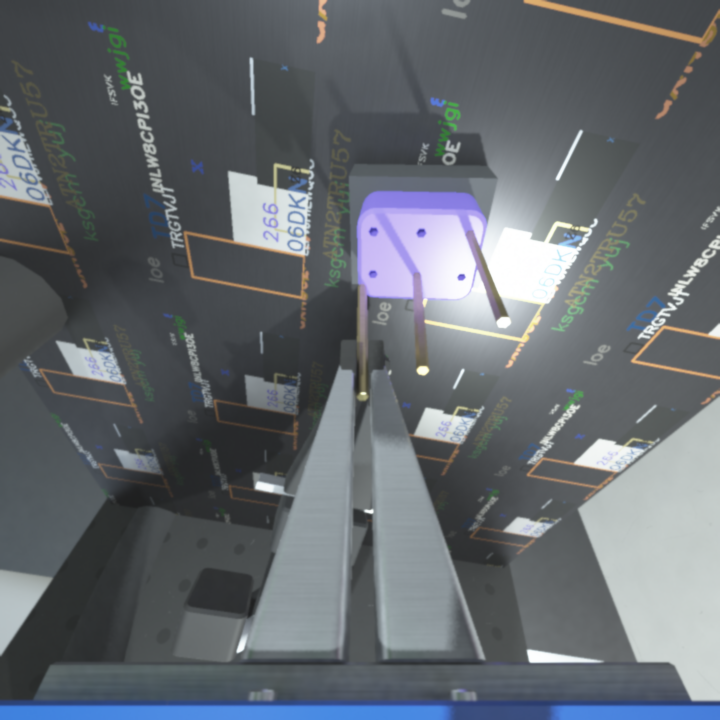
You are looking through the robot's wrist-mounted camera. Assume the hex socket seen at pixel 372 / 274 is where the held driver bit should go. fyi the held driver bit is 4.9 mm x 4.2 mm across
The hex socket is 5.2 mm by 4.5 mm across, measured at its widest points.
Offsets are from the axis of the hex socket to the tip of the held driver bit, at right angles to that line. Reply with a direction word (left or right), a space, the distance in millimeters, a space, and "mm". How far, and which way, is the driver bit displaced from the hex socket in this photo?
left 5 mm
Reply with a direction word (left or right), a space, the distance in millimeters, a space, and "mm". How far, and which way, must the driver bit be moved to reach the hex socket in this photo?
right 5 mm
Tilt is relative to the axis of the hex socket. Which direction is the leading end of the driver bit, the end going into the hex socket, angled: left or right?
left
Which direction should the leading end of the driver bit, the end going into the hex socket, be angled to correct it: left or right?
right
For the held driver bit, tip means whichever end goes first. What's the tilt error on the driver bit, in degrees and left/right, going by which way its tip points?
5° left
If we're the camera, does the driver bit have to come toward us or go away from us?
toward us
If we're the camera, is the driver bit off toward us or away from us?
away from us
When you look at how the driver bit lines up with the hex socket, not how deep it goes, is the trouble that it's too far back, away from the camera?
Yes
